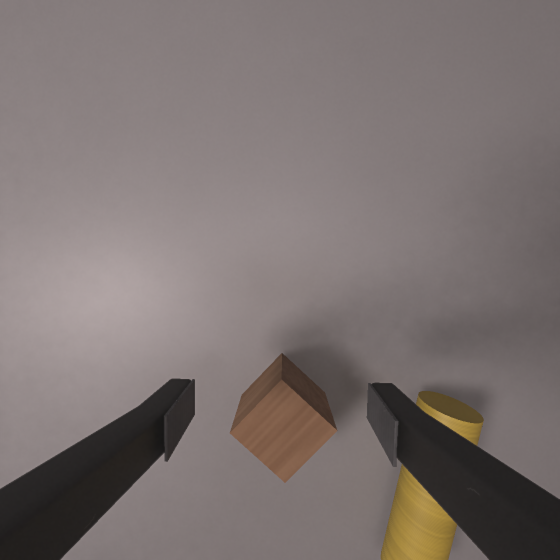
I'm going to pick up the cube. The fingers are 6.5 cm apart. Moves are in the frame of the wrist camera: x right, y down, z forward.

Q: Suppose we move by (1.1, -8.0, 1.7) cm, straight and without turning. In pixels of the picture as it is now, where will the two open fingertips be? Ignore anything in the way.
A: (232, 199) and (377, 201)

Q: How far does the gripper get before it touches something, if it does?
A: All the way

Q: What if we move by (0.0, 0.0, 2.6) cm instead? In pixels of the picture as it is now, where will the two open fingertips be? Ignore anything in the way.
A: (213, 371) and (348, 374)
